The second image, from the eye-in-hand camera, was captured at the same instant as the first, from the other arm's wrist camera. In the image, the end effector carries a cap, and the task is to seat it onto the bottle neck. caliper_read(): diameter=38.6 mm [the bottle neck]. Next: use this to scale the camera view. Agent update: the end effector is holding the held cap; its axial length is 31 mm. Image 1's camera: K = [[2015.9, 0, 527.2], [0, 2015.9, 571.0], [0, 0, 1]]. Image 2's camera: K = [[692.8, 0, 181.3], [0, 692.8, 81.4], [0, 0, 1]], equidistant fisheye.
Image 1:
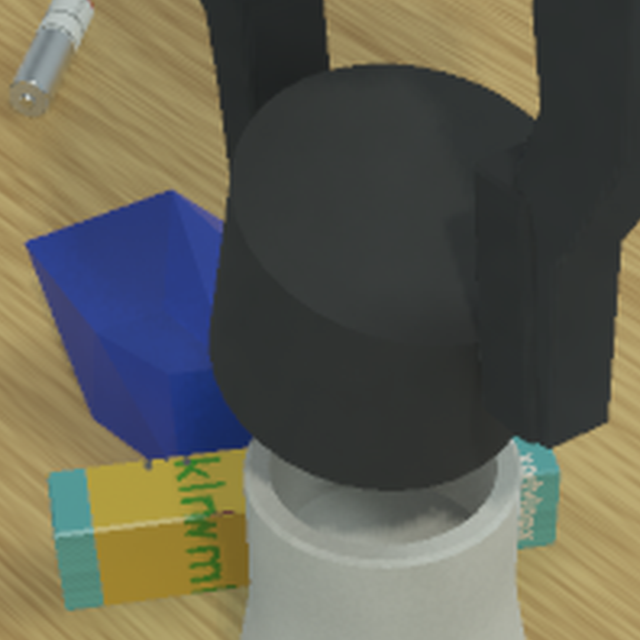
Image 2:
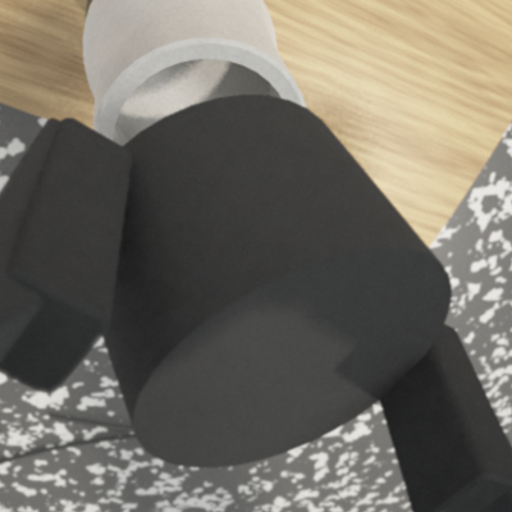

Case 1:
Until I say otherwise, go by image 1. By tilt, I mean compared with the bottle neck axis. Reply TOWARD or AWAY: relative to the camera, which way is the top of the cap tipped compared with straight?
TOWARD
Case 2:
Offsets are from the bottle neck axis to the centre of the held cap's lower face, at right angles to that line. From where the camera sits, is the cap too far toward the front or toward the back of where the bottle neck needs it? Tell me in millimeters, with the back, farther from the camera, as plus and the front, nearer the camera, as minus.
-0.8 mm
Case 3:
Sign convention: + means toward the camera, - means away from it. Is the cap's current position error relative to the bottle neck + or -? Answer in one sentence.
The error is +.
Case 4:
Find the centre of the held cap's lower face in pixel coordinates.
[374, 353]
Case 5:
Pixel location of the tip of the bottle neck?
[383, 464]
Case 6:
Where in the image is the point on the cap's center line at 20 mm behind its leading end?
[398, 256]
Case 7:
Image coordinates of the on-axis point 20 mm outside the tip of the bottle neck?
[383, 352]
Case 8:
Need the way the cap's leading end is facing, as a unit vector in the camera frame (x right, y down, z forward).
[-0.21, 0.50, 0.84]
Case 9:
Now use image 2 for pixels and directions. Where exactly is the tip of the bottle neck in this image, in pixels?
[203, 142]
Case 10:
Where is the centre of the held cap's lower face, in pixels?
[214, 214]
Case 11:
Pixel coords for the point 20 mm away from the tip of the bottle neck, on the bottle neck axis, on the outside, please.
[219, 205]
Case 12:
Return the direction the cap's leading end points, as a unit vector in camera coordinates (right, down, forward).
[-0.32, -0.51, 0.80]
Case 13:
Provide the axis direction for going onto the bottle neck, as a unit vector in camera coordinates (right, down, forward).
[-0.09, -0.40, 0.91]
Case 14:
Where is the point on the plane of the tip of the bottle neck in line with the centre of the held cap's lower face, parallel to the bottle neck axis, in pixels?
[198, 148]
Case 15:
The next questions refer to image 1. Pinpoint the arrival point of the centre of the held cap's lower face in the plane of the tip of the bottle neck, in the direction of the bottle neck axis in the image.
[374, 468]
